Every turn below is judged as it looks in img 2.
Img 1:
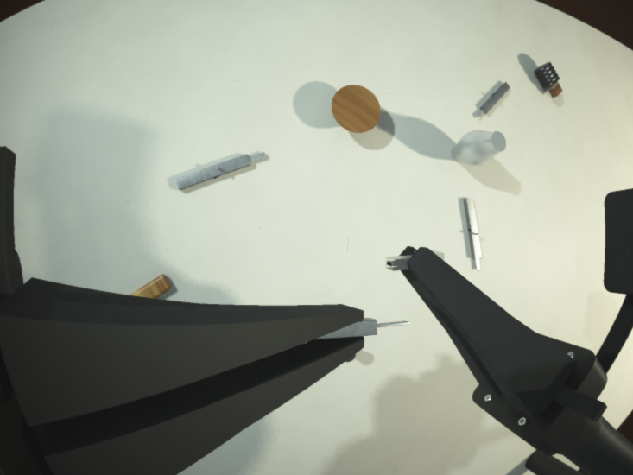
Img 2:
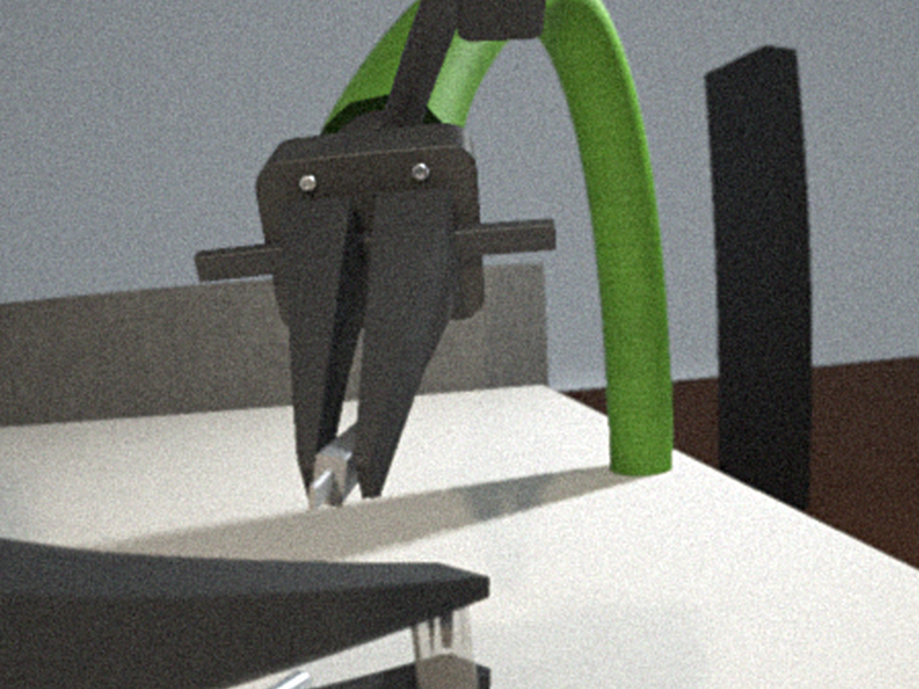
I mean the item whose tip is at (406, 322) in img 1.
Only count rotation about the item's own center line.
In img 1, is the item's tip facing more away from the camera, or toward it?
away
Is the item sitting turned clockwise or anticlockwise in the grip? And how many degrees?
14° clockwise
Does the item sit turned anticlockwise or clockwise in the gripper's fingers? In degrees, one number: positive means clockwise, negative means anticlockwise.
+14
